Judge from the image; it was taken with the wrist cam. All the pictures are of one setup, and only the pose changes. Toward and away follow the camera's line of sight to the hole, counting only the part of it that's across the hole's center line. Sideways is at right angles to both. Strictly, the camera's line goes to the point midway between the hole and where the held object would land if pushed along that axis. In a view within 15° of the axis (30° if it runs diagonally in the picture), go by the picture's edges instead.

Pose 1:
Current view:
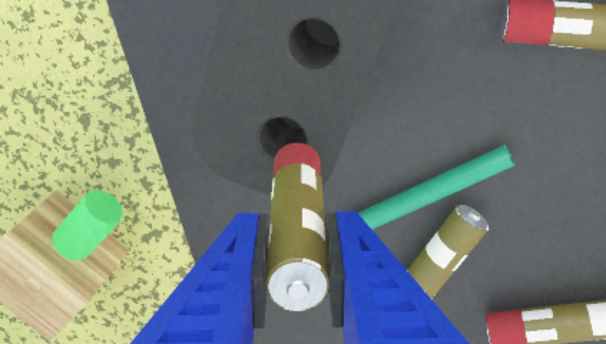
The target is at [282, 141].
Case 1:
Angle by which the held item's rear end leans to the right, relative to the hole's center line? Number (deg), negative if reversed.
11

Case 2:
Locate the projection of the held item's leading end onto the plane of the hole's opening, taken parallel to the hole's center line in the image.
[298, 158]

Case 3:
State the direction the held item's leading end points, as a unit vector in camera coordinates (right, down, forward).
[-0.03, -0.40, 0.92]

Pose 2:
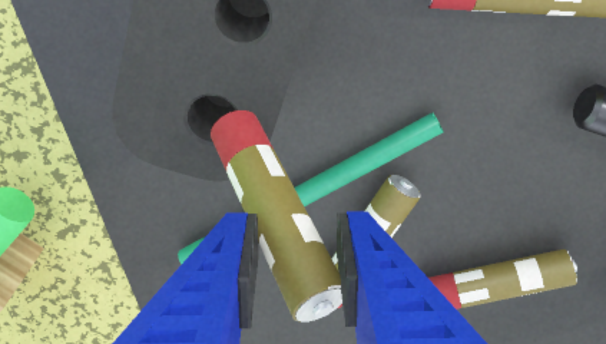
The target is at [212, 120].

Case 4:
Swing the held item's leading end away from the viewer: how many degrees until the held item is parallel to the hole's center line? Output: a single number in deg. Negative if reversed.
13

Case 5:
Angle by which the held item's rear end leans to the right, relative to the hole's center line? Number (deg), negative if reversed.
32

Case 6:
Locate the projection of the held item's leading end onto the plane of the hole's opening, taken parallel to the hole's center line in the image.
[235, 121]

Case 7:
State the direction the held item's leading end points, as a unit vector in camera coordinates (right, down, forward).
[-0.42, -0.68, 0.60]

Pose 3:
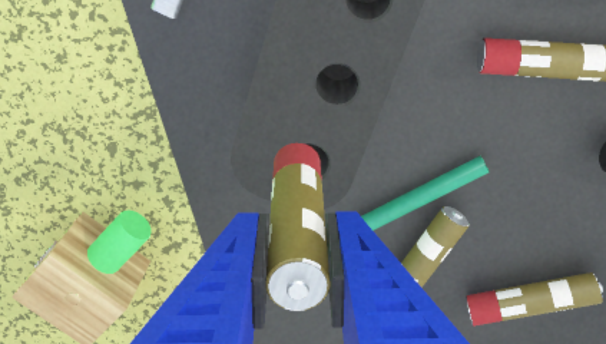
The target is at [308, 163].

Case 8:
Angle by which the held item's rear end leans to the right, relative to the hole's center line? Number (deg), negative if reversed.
5

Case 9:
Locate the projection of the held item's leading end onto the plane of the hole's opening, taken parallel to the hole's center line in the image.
[306, 117]

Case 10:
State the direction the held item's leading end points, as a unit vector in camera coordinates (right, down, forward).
[-0.03, -0.40, 0.92]
